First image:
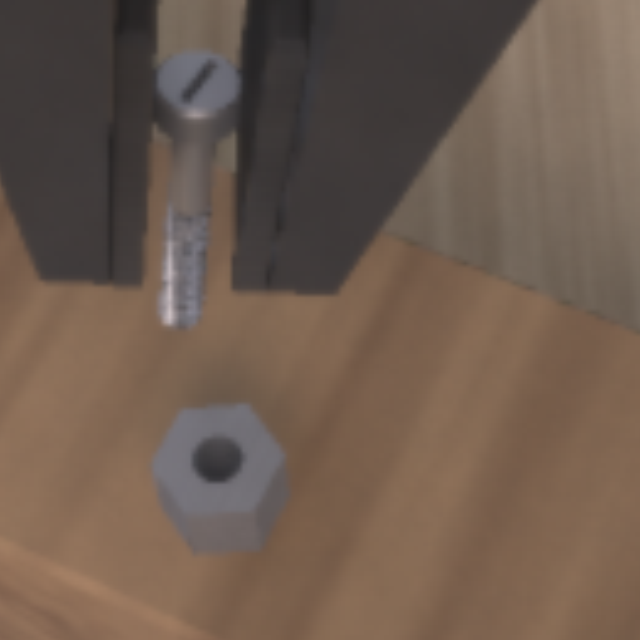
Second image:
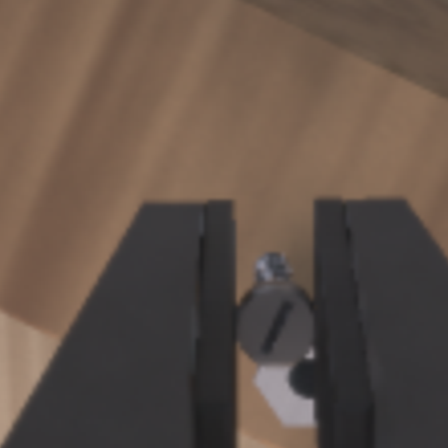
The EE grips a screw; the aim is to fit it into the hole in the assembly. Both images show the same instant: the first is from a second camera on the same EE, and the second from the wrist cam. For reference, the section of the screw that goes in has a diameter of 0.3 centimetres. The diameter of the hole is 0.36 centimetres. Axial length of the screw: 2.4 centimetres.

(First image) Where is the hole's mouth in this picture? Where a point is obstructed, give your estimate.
(217, 459)
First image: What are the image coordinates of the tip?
(181, 312)
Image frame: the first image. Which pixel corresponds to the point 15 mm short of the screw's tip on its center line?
(191, 173)
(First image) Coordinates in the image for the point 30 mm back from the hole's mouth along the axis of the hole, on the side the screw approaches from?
(177, 237)
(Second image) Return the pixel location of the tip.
(272, 269)
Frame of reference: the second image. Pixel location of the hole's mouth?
(308, 378)
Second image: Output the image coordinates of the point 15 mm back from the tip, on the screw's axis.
(274, 303)
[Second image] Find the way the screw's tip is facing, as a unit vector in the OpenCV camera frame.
[0.00, 0.03, 1.00]
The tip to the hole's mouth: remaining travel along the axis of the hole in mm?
3 mm
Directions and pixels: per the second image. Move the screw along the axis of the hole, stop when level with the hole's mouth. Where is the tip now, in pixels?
(276, 259)
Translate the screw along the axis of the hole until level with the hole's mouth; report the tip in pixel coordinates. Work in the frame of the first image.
(184, 331)
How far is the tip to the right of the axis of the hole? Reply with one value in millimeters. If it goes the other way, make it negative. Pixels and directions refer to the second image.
-6
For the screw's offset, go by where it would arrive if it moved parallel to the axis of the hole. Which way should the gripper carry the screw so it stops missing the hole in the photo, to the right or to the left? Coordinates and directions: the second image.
It should carry it to the right.
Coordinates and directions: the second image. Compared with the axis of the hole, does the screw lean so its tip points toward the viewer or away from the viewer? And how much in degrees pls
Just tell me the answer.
10° away
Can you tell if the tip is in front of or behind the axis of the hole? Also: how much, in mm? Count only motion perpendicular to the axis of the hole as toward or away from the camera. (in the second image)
9 mm in front
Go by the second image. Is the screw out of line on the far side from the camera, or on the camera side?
On the camera side, 9 mm.
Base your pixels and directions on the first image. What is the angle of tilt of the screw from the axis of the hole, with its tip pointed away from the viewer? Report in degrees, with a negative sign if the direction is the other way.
-7
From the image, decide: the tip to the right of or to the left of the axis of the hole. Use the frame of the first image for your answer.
Left
